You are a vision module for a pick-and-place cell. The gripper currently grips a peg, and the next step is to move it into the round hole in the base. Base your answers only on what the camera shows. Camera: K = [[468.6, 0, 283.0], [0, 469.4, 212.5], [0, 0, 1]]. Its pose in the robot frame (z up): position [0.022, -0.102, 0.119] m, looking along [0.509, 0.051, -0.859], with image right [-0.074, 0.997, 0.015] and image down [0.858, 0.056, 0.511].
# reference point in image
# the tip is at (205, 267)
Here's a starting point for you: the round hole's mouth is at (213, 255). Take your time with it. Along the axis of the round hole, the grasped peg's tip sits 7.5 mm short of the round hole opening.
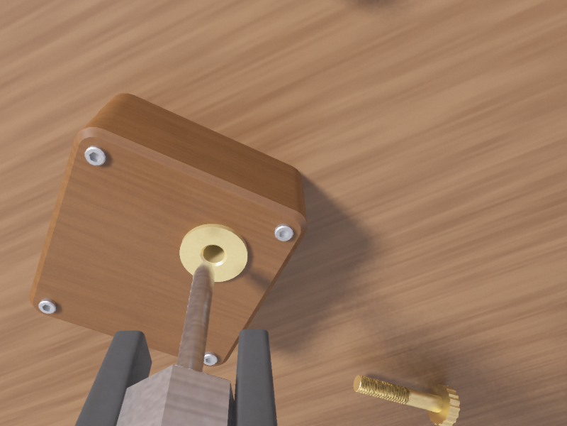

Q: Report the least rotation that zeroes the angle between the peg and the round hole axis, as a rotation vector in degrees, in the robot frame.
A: [1, -2, 0]
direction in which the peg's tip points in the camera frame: [-0.04, -0.54, 0.84]
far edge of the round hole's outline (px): (211, 264)

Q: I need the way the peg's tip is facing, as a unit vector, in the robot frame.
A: [-0.03, -0.02, -1.00]

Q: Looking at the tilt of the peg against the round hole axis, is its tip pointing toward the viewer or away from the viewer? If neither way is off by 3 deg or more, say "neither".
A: neither

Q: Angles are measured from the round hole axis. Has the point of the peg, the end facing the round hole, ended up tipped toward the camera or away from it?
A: Toward the camera

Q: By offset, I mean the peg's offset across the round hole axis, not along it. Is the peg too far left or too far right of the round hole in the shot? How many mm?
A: Left, 1 mm

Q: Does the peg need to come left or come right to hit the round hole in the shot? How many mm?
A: Right, 1 mm

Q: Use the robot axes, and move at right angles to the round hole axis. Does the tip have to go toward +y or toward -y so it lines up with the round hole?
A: +y
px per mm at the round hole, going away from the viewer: 3.4

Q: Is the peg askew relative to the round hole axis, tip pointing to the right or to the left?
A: left
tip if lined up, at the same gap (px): (209, 275)

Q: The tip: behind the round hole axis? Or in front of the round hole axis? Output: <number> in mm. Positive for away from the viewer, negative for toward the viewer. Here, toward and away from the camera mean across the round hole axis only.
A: -2
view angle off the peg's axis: 39.8 deg
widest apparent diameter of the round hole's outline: 22 px
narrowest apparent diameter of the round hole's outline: 18 px
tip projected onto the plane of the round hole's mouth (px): (209, 248)
